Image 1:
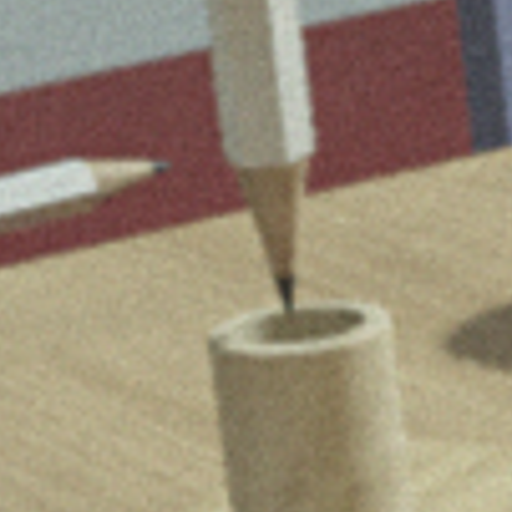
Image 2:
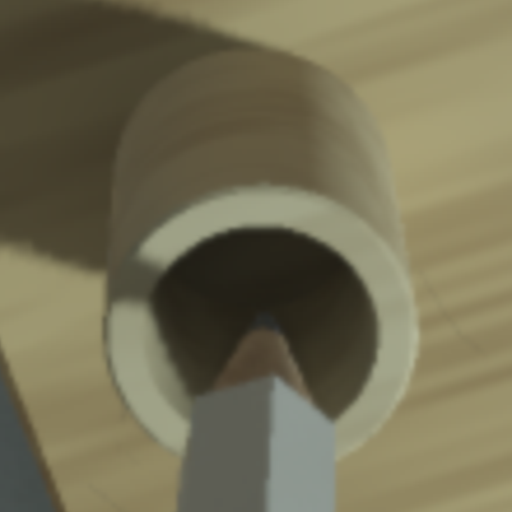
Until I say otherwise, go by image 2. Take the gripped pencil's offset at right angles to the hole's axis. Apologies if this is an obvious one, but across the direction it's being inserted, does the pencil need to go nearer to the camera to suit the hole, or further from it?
further
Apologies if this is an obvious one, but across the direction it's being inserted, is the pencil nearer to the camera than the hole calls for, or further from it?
nearer
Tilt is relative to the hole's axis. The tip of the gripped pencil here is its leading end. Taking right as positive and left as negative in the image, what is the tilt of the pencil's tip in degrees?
3°
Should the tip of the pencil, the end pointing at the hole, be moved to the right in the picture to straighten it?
No
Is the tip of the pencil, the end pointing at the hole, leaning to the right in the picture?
Yes
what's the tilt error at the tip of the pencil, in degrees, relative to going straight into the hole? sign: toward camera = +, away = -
+4°
